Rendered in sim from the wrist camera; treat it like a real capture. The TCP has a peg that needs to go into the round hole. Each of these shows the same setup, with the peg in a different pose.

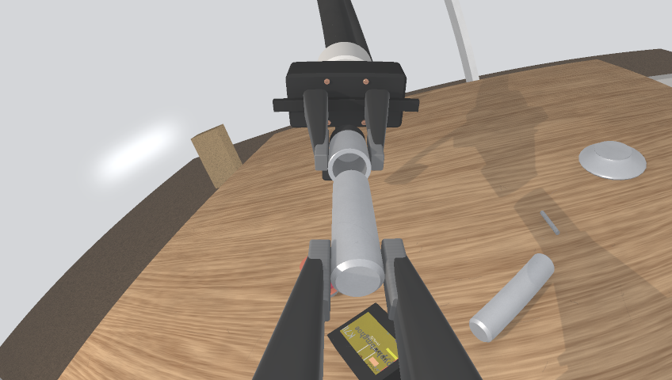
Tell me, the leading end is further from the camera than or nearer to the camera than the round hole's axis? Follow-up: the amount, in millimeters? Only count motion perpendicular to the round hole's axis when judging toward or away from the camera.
0.0 mm
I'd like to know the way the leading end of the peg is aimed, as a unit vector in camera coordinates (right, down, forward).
[0.00, -0.50, 0.87]

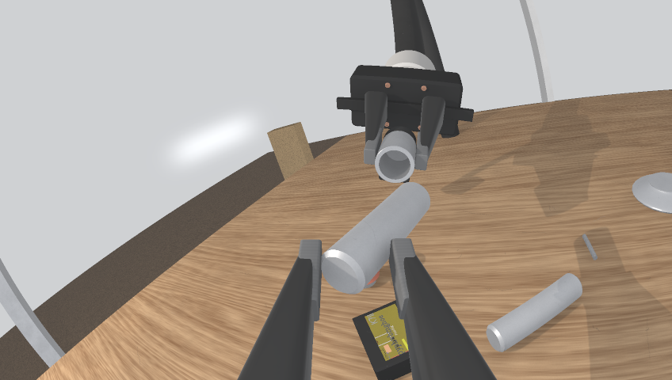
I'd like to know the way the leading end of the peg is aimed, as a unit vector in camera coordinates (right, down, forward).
[0.56, -0.37, 0.74]

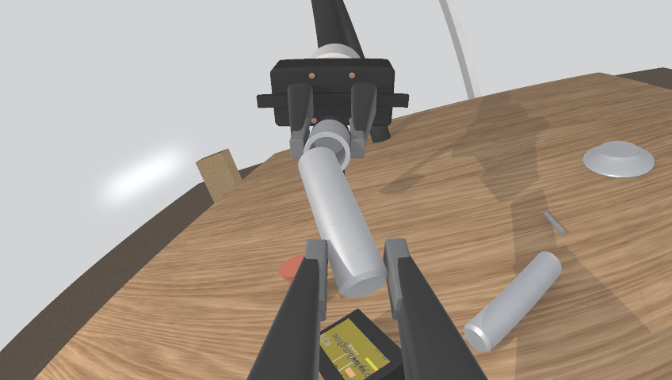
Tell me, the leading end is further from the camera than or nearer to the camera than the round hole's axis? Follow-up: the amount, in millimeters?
Nearer, 1.1 mm
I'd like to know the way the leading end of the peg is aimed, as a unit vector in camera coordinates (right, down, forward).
[-0.29, -0.71, 0.64]
